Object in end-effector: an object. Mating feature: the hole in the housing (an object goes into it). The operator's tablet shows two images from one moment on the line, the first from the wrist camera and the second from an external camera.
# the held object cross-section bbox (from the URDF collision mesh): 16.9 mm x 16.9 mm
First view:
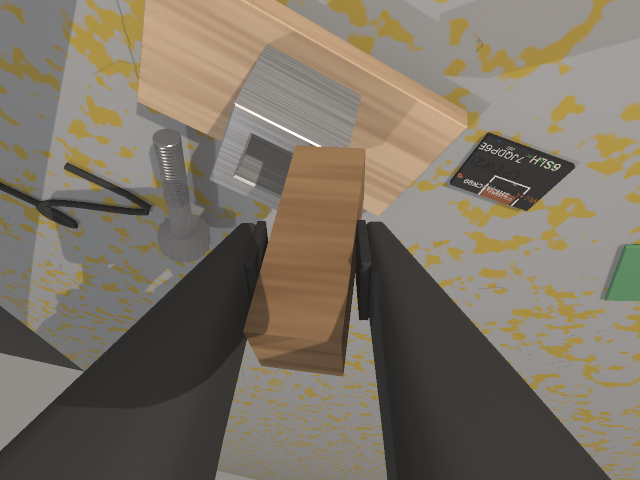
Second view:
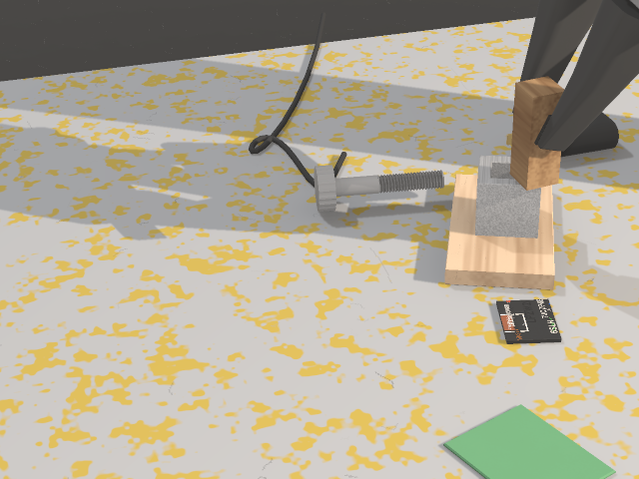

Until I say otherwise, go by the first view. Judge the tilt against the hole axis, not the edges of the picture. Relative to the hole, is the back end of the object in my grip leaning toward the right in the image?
Yes
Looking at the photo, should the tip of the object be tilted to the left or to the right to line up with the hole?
To the right.
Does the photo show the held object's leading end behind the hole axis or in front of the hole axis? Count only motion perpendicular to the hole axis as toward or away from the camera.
In front
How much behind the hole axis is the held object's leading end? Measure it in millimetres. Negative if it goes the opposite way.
-9
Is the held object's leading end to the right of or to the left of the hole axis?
Right
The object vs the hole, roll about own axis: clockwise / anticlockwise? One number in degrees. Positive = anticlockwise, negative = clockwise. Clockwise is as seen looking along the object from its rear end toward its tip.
+29
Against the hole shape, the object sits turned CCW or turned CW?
CCW
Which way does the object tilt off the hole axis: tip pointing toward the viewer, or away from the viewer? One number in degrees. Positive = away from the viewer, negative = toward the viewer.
0
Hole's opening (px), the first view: (272, 171)
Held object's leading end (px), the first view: (331, 172)
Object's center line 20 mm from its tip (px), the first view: (320, 234)
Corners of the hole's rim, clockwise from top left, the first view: (252, 135), (312, 164), (289, 201), (235, 176)
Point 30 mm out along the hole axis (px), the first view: (238, 259)
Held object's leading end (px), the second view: (533, 178)
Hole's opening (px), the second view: (509, 170)
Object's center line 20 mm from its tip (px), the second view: (536, 141)
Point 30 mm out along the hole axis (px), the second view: (512, 114)
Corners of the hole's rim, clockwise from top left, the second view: (492, 161), (527, 162), (527, 179), (491, 177)
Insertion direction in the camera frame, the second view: [0.03, 0.86, 0.50]
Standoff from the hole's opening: 3 mm
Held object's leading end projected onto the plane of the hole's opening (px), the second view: (533, 183)
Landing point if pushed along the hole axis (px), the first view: (333, 165)
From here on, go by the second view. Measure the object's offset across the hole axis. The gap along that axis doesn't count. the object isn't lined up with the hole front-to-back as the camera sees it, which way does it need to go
back, away from the camera
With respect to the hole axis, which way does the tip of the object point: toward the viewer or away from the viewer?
Away
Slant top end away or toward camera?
away
